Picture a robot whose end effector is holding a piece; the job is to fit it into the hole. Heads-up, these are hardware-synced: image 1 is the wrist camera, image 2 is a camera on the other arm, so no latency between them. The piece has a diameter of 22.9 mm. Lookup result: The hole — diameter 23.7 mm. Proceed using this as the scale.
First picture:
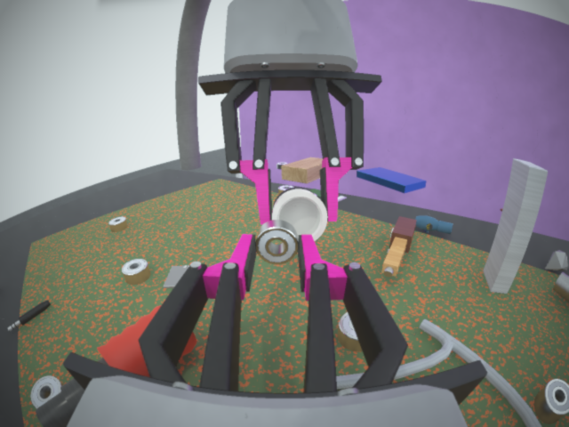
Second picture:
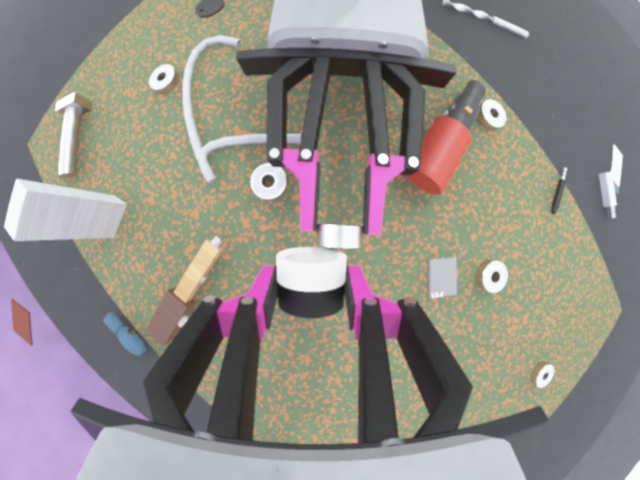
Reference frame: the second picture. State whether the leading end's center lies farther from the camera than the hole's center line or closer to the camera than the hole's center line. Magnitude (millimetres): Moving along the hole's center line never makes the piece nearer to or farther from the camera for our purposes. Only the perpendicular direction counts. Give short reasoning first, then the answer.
The second picture: leading end at x=339, y=246, hole at x=311, y=255
The first picture: leading end at x=277, y=238, hole at x=299, y=219
Let g be the gap along the axis, d the offset away from the second picture's camera, and s the offset to the right in the second picture
s ≈ 12.9 mm
In the second picture it looks 4.6 mm out along the axis: 0.96 g + 0.26 d - 0.01 s = 4.6
In the first picture it looks 5.4 mm out along the axis: 0.25 g + 0.91 d - 0.34 s = 5.4
Solving: g = 2.2 mm, d = 10.2 mm
Answer: 10.2 mm farther
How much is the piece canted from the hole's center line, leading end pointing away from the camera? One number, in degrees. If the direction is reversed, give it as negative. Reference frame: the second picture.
-10
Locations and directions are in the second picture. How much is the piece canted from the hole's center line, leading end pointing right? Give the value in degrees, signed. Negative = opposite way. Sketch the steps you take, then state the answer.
Leading end at x=339, y=246
10 mm back along its center line: x=340, y=225
If it were straight, that would be at x=339, y=225
The difference has a component of 0.6 px right
At about 2.07 px/mm, that's 0.6 / 2.07 = 0.3 mm
Its rear end leans asin(0.3 / 10) = 2° that way, so its leading end points left
Answer: -2
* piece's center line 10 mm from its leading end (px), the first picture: x=276, y=246
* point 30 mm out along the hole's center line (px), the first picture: x=305, y=234
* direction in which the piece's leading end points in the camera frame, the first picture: [0.00, -0.38, 0.93]
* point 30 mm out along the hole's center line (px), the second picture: x=312, y=188
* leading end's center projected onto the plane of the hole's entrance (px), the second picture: x=339, y=250
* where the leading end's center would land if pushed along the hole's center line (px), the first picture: x=277, y=236
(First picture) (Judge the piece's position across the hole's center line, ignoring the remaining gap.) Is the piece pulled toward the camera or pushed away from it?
pushed
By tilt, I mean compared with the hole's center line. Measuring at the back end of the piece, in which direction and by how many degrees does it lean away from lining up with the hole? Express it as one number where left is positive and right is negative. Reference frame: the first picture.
+3°
